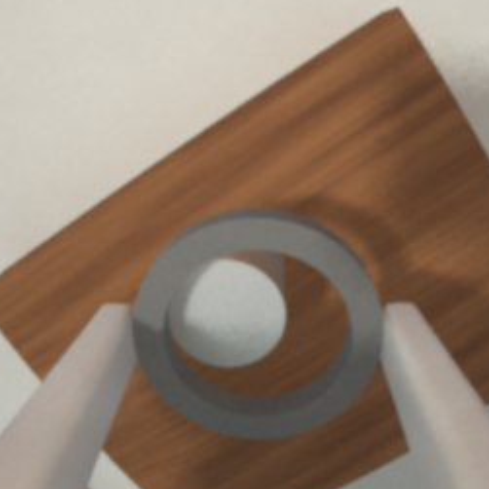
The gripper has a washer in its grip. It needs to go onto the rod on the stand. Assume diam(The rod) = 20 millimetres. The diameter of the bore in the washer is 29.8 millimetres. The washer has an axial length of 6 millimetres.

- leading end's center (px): [258, 322]
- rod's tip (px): [225, 315]
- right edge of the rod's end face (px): [285, 322]
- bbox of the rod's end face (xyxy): [166, 260, 285, 366]
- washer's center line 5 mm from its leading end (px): [257, 336]
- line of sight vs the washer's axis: 26 deg
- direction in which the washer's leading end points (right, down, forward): [-0.01, -0.19, 0.98]
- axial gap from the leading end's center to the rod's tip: 1.2 mm
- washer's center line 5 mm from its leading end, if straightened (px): [257, 336]
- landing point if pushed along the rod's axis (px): [258, 319]
